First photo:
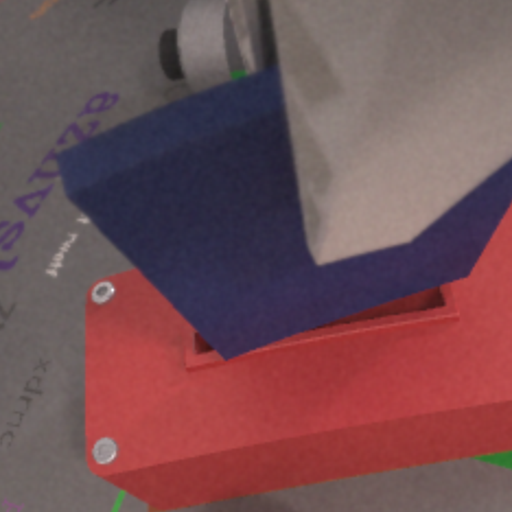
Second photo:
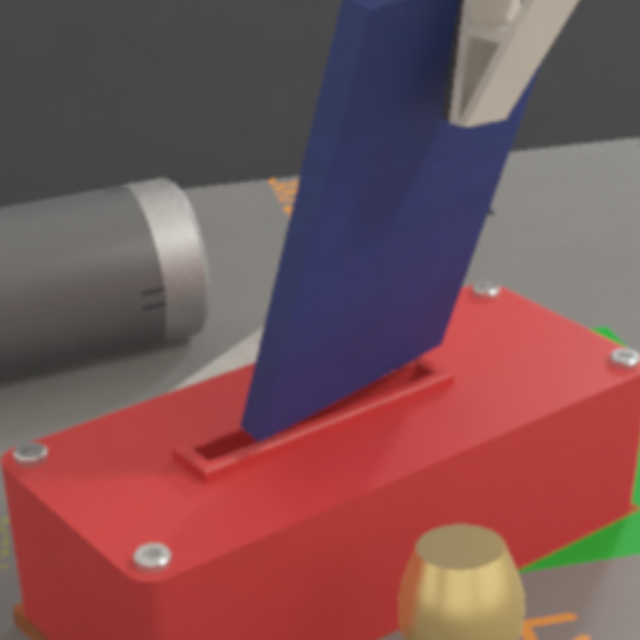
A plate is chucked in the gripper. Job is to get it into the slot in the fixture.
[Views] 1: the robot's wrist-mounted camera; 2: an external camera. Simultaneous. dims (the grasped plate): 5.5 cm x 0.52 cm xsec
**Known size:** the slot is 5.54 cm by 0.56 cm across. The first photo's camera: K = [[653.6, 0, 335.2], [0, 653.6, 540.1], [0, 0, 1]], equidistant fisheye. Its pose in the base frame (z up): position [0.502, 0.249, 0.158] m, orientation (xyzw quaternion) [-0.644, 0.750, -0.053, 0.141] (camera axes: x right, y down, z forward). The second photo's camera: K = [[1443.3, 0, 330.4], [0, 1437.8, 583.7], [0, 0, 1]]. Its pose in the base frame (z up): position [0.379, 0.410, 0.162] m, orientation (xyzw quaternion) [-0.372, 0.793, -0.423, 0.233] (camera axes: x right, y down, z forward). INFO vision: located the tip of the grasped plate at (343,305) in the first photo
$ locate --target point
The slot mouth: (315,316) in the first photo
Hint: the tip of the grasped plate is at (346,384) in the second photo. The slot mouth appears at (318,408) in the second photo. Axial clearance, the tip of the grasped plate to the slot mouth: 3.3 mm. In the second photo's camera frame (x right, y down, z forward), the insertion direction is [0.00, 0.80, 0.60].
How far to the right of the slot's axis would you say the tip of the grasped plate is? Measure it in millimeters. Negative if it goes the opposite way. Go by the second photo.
5.4

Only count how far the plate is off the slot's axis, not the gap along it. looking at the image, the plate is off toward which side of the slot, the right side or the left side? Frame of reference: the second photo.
the right side

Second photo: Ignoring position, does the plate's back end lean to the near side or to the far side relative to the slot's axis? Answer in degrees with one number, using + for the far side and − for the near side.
-9.4

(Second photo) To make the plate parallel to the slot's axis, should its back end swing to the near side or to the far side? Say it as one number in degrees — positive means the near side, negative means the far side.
-9.4

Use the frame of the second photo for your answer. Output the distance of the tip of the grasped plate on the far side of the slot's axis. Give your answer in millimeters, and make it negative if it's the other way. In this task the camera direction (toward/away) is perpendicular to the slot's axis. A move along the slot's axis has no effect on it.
3.7

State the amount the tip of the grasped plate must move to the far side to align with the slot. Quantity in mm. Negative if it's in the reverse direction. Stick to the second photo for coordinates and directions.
-3.7

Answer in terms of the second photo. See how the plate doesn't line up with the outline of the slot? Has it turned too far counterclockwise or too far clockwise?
counterclockwise

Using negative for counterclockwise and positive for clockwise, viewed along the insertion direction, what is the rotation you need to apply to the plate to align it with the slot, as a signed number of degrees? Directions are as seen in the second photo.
+10.8°

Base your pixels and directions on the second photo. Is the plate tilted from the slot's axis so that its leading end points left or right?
left

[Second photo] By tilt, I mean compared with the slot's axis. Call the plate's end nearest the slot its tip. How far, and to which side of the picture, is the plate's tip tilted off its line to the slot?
12.8° to the left

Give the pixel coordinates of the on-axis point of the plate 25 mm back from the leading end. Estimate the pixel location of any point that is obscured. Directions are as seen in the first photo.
(343,266)

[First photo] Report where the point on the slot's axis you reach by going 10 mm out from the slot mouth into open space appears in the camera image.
(308,293)

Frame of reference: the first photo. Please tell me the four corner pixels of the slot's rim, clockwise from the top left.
(193,332), (439,284), (444,305), (194,354)

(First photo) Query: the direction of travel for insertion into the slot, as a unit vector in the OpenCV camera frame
[0.13, 0.17, 0.98]

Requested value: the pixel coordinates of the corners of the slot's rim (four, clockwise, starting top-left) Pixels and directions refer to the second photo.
(192,447), (416,361), (435,372), (209,460)

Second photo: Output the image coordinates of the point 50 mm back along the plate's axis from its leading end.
(413,159)

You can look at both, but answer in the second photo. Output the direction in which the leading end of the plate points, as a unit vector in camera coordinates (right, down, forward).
[-0.22, 0.68, 0.70]

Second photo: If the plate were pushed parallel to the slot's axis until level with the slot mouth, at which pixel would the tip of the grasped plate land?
(346,398)

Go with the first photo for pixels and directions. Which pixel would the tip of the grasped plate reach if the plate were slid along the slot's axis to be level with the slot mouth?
(345,312)

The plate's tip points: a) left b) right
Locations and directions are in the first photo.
a
